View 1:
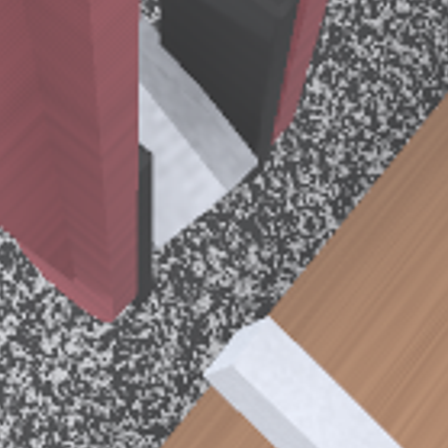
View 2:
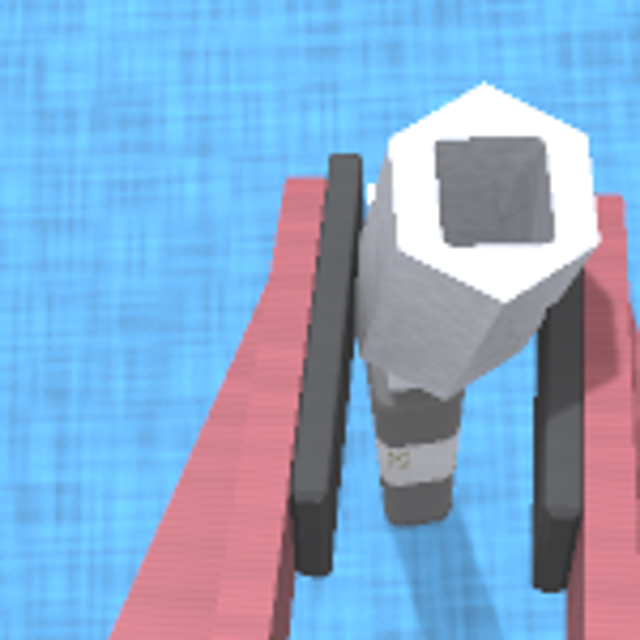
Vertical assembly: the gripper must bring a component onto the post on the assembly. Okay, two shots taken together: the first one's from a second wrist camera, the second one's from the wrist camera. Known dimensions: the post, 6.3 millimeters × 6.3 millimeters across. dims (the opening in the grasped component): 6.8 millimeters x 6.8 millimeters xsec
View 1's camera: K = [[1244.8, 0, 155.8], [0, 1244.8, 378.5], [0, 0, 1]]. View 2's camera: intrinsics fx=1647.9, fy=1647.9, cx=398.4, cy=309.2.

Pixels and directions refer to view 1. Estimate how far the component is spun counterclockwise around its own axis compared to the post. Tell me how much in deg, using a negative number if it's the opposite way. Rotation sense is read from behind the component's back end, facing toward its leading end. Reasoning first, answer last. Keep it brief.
Across its leading end, its midline runs from (144, 258) to (243, 174)
Matched to the post, that would run from (146, 257) to (240, 176)
So it's rolled about 4° clockwise
=> -4
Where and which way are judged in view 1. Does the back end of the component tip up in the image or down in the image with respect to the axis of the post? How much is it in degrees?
Up, 7°
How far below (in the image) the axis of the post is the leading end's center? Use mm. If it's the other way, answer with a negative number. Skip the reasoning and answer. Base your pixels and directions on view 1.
-5.6
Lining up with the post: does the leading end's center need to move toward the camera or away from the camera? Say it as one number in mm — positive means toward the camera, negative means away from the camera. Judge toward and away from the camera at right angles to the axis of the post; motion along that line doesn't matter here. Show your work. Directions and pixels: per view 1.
View 1: leading end at (194, 215), post at (235, 346)
View 2: leading end at (436, 309), post at (411, 216)
Let g be the gap along the axis, d the offset away from view 1's camera, and s the offset downward in view 1
s ≈ -5.6 mm
In view 1 it looks 9.9 mm out along the axis: 0.98 g + 0.22 d + 0.01 s = 9.9
In view 2 it looks -6.7 mm out along the axis: 0.32 g + 0.88 d + 0.34 s = -6.7
Solving: g = 12.4 mm, d = -10.0 mm
=> -10.0
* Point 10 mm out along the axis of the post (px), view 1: (158, 271)
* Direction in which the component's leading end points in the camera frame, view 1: [0.63, 0.77, 0.13]
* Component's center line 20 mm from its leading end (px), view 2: (483, 213)
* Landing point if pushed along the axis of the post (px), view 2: (434, 350)
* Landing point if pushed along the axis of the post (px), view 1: (298, 319)
